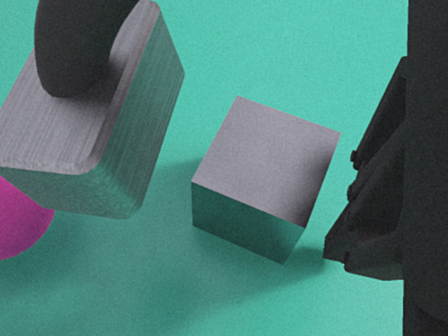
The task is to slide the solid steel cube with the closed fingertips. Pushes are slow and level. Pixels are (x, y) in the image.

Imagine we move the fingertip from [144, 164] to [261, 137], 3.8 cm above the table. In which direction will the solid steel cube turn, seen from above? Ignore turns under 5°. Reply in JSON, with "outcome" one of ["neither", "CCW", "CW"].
{"outcome": "CW"}
